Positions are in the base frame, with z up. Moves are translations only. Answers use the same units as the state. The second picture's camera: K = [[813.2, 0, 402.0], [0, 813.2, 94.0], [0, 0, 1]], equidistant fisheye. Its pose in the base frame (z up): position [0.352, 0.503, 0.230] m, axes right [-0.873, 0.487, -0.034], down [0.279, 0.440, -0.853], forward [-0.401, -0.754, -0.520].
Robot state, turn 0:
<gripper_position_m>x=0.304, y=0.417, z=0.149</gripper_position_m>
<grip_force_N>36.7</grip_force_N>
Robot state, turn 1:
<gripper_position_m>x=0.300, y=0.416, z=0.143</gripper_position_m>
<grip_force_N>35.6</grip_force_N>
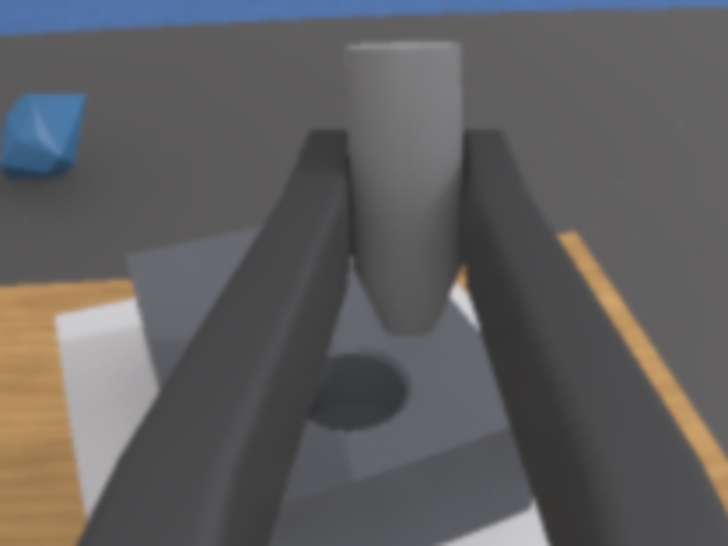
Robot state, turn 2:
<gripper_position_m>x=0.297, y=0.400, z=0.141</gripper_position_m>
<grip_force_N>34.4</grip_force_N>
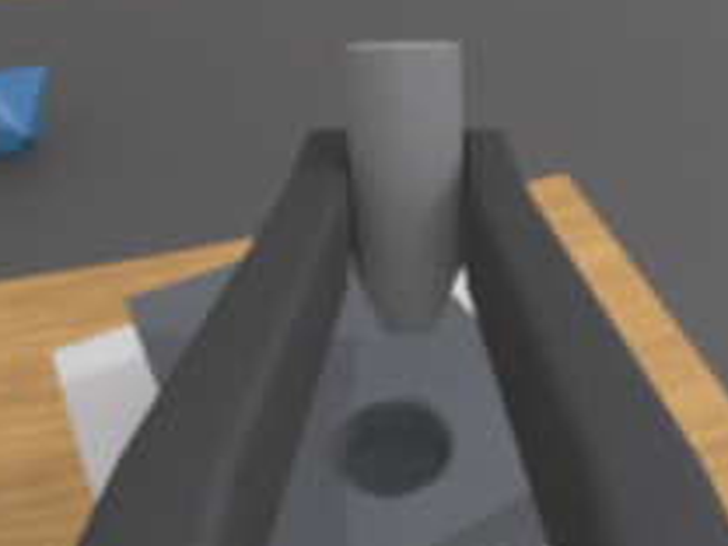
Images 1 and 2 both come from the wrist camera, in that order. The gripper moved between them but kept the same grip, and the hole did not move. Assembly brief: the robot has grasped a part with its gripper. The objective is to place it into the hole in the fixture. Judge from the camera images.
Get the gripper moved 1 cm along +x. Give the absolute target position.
x=0.307, y=0.400, z=0.141

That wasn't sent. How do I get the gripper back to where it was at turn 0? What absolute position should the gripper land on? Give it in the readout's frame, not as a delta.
x=0.304, y=0.417, z=0.149
